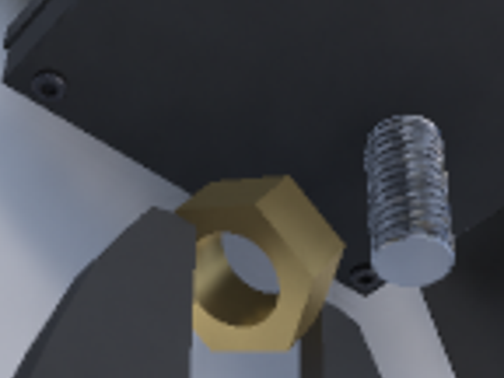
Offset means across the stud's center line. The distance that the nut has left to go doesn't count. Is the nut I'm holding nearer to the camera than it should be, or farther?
It's nearer than it should be.

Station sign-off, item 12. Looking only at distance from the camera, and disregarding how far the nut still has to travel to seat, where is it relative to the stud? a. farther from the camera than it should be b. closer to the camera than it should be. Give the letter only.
b

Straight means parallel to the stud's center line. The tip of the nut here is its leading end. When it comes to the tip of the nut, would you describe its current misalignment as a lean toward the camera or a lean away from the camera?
Away

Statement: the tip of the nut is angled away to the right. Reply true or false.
true

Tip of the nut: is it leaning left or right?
Right.

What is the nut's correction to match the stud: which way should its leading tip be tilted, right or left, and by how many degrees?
Left, 22 degrees

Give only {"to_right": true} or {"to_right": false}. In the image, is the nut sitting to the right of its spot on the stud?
{"to_right": false}

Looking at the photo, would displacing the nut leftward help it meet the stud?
No
